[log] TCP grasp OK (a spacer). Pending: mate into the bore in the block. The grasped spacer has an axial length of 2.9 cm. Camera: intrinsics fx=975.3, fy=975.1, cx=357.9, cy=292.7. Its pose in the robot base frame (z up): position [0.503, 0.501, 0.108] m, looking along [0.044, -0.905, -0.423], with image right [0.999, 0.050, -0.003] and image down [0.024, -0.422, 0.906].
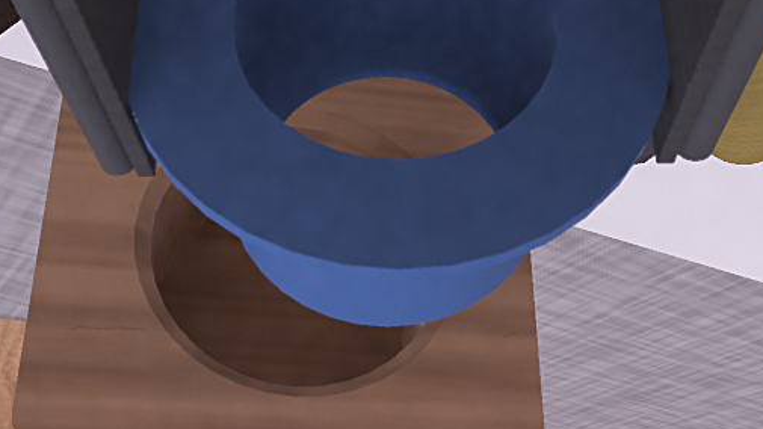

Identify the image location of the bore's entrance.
(300, 241)

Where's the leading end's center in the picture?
(386, 180)

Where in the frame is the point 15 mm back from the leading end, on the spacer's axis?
(390, 107)

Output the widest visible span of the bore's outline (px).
295

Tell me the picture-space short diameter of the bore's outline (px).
258

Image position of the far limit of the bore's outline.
(339, 126)

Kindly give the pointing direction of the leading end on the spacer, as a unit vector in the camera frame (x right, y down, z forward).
[0.00, 0.40, 0.92]

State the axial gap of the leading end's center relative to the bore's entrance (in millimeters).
15.2

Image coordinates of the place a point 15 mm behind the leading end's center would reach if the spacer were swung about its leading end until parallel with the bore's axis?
(414, 106)

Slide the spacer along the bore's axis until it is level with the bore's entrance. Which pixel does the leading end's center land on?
(363, 240)

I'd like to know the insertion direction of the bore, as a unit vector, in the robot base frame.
[-0.12, -0.99, 0.00]

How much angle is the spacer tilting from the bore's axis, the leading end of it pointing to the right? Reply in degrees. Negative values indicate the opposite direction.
9

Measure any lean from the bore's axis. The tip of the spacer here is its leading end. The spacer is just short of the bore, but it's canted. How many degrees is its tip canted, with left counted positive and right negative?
-9°

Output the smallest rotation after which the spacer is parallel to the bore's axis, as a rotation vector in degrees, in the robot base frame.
[-1, 0, -10]

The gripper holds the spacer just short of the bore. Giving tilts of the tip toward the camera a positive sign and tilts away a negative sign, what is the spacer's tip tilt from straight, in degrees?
-4°

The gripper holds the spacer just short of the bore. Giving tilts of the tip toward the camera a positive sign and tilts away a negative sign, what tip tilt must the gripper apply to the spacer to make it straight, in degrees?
+4°

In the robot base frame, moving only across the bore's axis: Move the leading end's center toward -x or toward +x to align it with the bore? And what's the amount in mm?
8.3 mm -x

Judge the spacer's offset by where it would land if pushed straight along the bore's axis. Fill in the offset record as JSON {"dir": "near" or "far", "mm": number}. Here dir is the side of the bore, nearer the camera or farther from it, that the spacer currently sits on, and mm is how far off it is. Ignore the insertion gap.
{"dir": "far", "mm": 3.2}

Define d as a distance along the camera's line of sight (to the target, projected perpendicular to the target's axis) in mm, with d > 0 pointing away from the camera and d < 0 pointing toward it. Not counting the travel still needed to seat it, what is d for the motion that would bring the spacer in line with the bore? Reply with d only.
-3.2

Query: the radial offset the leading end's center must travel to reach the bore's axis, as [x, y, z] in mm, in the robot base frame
[-8.3, 1.0, 1.1]
